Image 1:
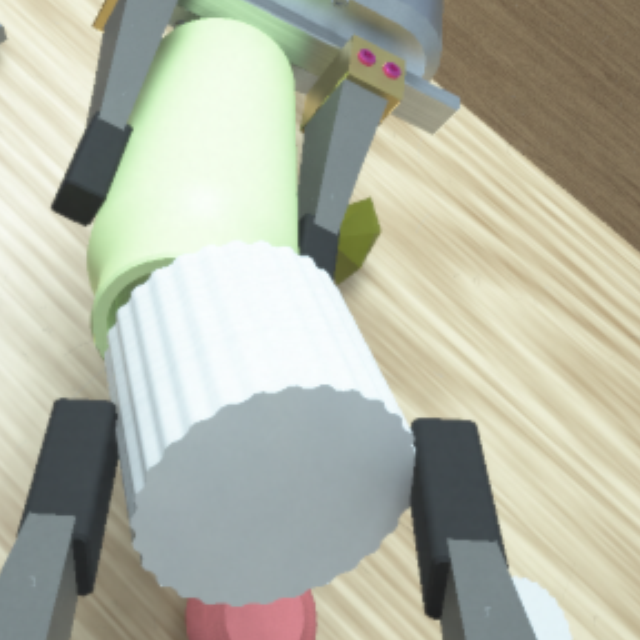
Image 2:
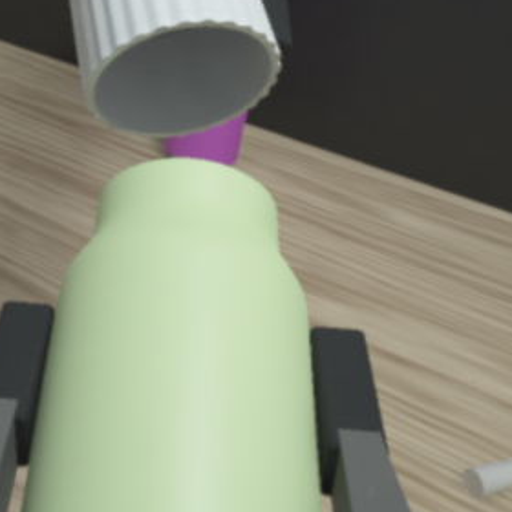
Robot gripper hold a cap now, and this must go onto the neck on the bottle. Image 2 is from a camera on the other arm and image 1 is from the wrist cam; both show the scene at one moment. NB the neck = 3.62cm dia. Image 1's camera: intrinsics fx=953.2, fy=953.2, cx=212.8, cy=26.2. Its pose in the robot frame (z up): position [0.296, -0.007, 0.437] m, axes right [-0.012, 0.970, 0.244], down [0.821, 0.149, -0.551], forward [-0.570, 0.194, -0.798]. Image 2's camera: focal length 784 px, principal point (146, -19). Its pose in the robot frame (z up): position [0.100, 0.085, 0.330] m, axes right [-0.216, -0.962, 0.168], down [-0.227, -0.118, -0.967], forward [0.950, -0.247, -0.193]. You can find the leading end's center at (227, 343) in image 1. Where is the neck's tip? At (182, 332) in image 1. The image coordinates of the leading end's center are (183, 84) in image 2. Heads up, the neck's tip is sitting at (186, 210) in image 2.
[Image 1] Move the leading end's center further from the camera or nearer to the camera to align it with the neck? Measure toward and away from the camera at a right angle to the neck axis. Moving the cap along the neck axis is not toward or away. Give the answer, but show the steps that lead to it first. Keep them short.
Image 1: leading end at (227, 343), neck at (182, 332)
Image 2: leading end at (183, 84), neck at (186, 210)
Let g be the gap along the axis, d the offset away from image 1's camera, and s the offset to the right in image 1
s ≈ 8.3 mm
In image 1 it looks 0.8 mm out along the axis: 0.65 g + 0.76 d - 0.02 s = 0.8
In image 2 it looks 24.9 mm out along the axis: 0.84 g - 0.5 d + 0.2 s = 24.9
Solving: g = 18.8 mm, d = -14.8 mm
Answer: further
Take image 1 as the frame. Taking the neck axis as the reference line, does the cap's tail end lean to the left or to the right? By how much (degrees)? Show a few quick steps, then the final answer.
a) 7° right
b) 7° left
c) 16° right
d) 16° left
Leading end at (227, 343)
30 mm back along its center line: (275, 491)
If it were straight, that would be at (215, 492)
The difference has a component of 60.1 px to the right
At about 7.17 px/mm, that's 60.1 / 7.17 = 8.4 mm
Its tail end leans asin(8.4 / 30) = 16° that way, so its leading end points to the left
Answer: c
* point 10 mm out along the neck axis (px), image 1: (176, 369)
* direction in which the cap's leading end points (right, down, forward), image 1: [-0.21, -0.39, 0.90]
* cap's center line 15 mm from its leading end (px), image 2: (169, 28)
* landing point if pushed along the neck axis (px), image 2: (178, 159)
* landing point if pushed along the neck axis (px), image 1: (232, 274)
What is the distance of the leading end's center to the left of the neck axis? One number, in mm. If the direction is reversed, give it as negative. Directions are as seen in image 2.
2.2
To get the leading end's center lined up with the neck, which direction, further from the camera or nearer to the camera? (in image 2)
further
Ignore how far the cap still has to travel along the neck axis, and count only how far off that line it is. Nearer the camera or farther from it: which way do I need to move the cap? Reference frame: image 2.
Farther from it.
